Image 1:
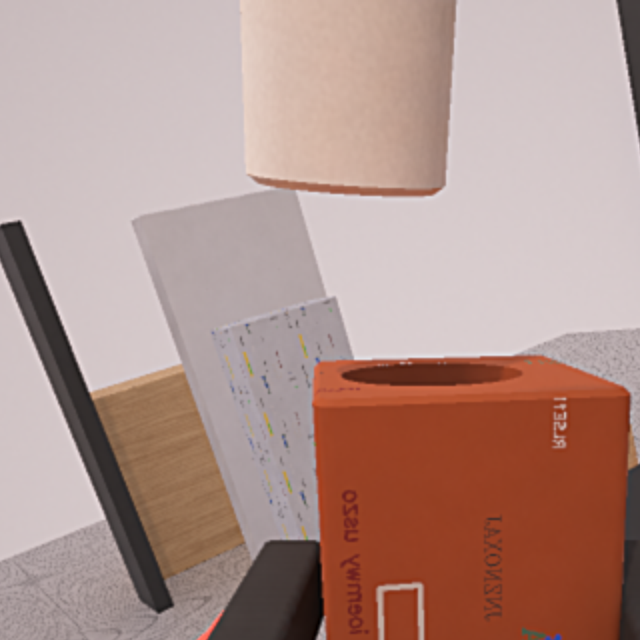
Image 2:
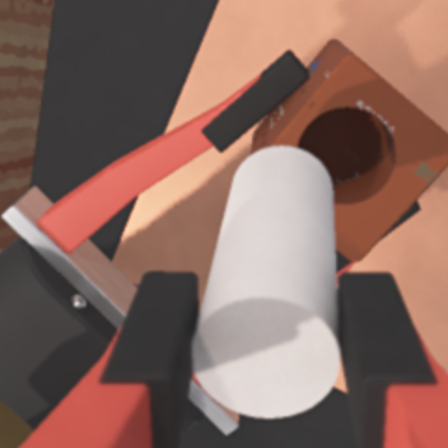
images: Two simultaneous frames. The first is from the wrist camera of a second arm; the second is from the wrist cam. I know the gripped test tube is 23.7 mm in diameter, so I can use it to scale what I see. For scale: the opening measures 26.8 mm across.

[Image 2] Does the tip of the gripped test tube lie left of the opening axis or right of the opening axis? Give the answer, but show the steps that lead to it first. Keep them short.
Leading end at (282, 191), opening at (345, 156)
Gap along the axis ≈ 24.4 mm
Pushed straight in, it lands at (280, 166)
Its miss has a component of 64.9 px left
Scale that way ≈ 3.75 px/mm
Offset = 64.9 / 3.75 = 17.3 mm
Final answer: left
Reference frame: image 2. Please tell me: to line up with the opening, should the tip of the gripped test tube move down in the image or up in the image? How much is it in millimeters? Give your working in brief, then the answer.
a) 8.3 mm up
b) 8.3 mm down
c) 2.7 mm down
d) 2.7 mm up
Leading end at (282, 191), opening at (345, 156)
Gap along the axis ≈ 24.4 mm
Pushed straight in, it lands at (280, 166)
Its miss has a component of 9.9 px down in the image
Scale that way ≈ 3.65 px/mm
Offset = 9.9 / 3.65 = 2.7 mm
Final answer: d
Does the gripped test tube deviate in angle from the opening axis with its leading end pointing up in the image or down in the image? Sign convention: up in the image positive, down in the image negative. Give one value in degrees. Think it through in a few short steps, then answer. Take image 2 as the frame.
Leading end at (282, 191)
50 mm back along its center line: (270, 311)
If it were straight, that would be at (287, 270)
The difference has a component of 42.6 px down in the image
At about 5.33 px/mm, that's 42.6 / 5.33 = 8.0 mm
Its tail end leans asin(8.0 / 50) = 9° that way, so its leading end points up in the image
Final answer: 9
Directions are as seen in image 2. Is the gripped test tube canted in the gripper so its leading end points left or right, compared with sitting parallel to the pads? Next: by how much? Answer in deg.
right, 3 degrees
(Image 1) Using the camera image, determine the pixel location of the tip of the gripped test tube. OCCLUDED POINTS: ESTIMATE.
(347, 187)
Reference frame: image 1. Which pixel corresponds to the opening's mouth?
(432, 373)
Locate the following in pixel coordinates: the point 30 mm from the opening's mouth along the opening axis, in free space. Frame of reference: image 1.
(428, 154)
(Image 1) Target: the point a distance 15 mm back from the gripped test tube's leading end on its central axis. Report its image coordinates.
(349, 47)
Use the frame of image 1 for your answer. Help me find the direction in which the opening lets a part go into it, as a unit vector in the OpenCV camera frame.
[0.01, 0.97, 0.26]
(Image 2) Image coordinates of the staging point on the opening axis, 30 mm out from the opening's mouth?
(359, 186)
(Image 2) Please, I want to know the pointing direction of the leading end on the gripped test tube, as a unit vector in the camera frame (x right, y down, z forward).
[0.07, -0.44, 0.90]
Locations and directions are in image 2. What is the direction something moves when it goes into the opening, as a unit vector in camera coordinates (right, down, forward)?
[0.01, -0.29, 0.96]
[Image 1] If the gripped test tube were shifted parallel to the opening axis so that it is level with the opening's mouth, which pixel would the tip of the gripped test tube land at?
(355, 388)
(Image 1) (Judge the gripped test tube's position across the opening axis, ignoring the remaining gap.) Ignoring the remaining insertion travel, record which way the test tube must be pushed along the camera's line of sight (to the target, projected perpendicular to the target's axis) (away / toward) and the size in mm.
Away, 14.0 mm
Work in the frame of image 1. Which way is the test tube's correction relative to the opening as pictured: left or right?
Right
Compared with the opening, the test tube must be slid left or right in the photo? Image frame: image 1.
Right
